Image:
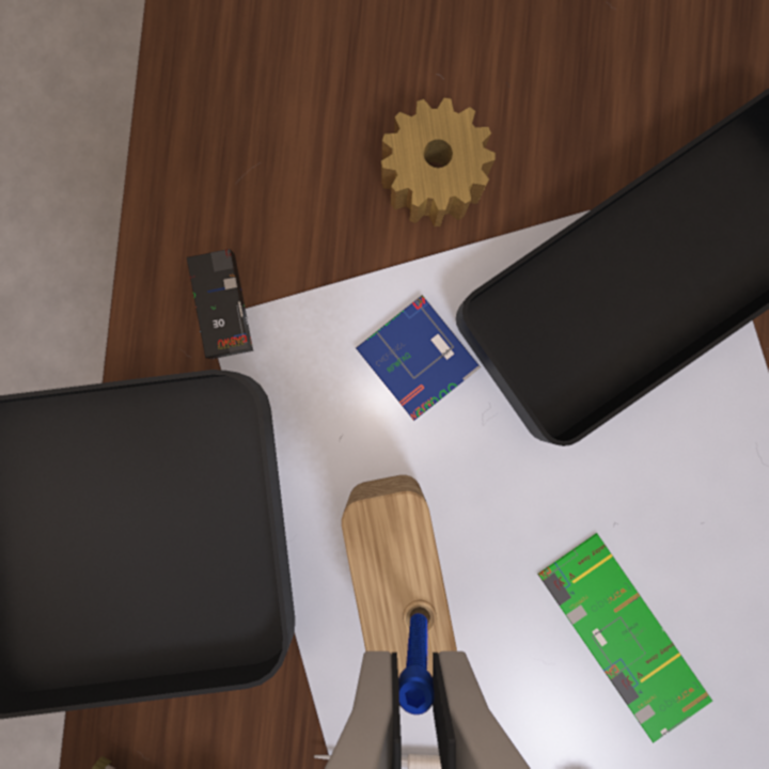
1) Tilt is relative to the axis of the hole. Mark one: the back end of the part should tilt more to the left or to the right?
right
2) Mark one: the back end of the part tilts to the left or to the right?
left
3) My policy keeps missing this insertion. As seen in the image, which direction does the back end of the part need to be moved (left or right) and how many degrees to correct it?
Right, 5 degrees
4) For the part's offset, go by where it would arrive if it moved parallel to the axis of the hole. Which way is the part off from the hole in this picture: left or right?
left
